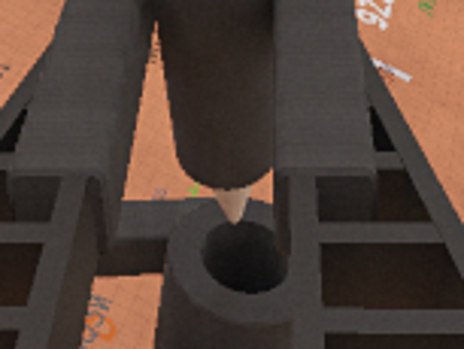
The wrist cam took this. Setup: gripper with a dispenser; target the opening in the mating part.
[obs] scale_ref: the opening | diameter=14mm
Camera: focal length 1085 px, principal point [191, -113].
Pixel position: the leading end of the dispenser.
[234, 216]
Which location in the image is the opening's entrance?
[245, 255]
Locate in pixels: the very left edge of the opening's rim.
[201, 245]
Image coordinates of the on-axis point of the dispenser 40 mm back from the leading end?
[217, 42]
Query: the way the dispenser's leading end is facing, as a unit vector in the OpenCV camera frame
[0.08, 0.75, 0.66]
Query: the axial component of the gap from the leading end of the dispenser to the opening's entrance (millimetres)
9.1 mm
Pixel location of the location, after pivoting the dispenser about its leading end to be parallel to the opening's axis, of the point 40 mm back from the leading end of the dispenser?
[273, 5]
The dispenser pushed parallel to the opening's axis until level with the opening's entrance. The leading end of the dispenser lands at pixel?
[226, 257]
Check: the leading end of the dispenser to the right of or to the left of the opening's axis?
Left
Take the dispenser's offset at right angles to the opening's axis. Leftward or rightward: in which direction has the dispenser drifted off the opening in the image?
Leftward
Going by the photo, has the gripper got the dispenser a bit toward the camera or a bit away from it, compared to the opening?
A bit toward the camera, 1.1 mm.
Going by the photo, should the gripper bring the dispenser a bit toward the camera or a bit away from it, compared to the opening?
A bit away from the camera, 1.1 mm.
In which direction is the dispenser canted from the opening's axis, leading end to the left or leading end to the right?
Right
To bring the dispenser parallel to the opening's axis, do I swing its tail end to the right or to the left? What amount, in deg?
Right, 9°
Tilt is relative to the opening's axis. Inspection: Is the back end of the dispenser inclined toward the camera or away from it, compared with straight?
The back end is inclined 12° toward the camera.
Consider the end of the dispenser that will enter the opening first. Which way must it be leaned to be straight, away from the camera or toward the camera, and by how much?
Toward the camera, 12°
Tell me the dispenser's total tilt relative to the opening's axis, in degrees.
15°
